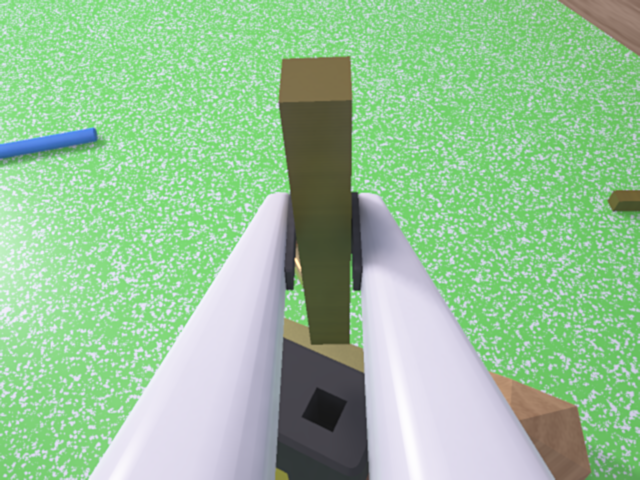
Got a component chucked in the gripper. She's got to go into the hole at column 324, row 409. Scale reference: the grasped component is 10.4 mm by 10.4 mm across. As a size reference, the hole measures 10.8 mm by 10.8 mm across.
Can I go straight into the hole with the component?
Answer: Not yet. Tilt the component's rear end 3 deg to the far side, pivoting on its tip. Turn it 26 deg clockwise, as seen from its rear end. Shift the component 2.0 mm left and 10.1 mm to the near side. Then slide it straight in.

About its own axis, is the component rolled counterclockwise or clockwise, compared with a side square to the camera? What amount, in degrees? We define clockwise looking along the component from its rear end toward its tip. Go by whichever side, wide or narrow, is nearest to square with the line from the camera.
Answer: clockwise, 3 deg
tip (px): [330, 327]
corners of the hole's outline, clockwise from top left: [316, 386], [347, 401], [332, 432], [301, 417]
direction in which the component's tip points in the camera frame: [0.05, 0.59, 0.80]
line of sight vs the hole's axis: 21 deg
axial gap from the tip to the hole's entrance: 33.4 mm
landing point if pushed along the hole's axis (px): [330, 378]
